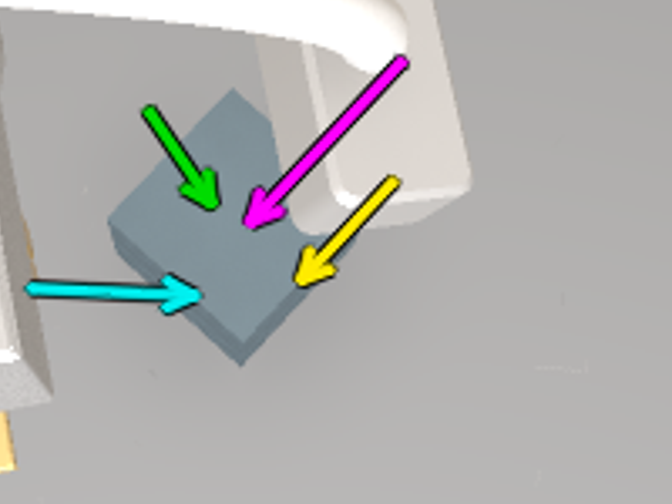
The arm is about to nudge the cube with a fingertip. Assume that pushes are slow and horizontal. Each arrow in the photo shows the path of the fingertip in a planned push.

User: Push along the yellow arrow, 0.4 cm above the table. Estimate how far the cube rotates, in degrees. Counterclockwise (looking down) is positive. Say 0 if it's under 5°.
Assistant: -39
